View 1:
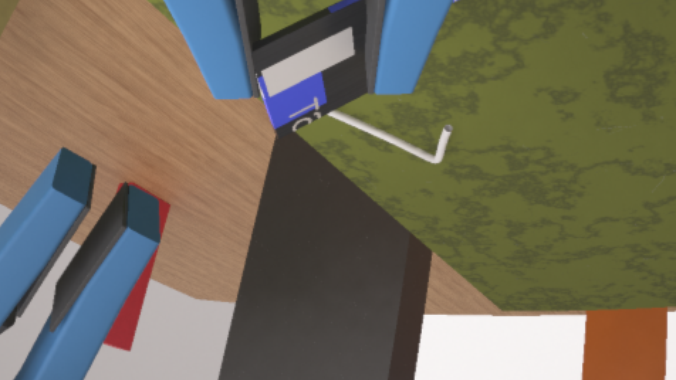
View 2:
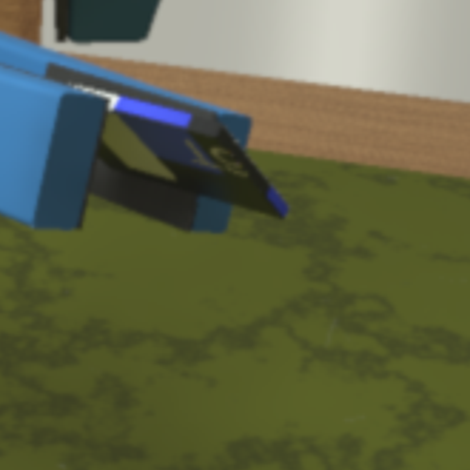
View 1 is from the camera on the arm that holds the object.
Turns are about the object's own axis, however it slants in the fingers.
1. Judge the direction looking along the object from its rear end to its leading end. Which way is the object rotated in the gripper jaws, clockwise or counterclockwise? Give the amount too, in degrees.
27° counterclockwise

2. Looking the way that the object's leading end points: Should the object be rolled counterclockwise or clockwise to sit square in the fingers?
Clockwise
